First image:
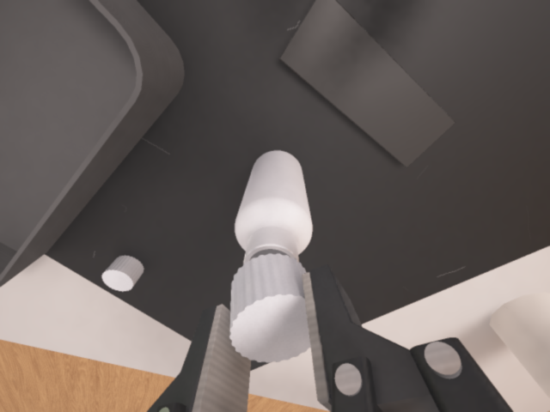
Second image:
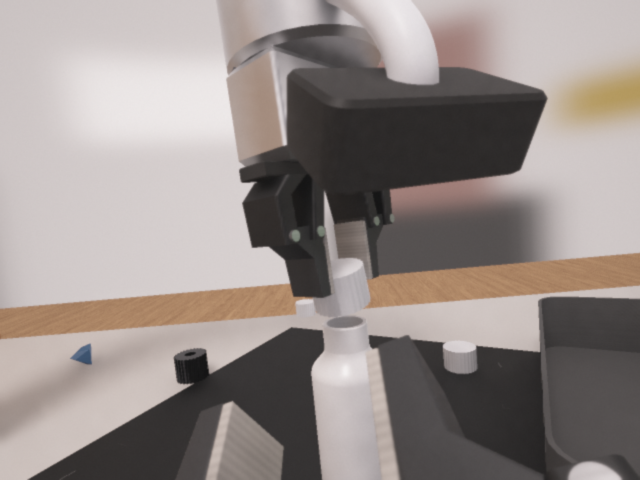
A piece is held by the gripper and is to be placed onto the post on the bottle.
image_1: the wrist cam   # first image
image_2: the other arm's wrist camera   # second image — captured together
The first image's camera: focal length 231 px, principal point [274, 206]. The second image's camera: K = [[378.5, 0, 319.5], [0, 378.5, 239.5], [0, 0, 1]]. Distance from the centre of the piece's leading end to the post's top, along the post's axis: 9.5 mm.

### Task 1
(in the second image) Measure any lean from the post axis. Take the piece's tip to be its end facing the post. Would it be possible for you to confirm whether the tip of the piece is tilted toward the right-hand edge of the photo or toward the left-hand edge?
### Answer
It is tilted toward the right-hand edge.
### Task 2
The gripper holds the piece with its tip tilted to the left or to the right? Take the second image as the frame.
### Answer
The tip is tilted to the right.
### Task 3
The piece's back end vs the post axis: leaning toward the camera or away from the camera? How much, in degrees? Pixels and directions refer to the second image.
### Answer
10 deg toward
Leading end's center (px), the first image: [270, 285]
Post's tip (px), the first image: [271, 266]
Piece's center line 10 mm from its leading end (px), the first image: [274, 307]
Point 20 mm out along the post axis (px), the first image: [268, 311]
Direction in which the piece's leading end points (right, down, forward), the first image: [-0.14, -0.40, 0.91]
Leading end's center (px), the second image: [342, 303]
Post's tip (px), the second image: [344, 321]
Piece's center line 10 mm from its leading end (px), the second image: [338, 284]
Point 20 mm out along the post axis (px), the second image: [341, 282]
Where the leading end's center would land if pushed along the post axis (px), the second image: [344, 322]
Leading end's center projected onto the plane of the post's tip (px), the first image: [271, 266]
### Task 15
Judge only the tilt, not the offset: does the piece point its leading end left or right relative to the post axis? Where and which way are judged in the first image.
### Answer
Left
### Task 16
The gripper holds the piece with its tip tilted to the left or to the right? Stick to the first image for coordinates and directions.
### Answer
The tip is tilted to the left.
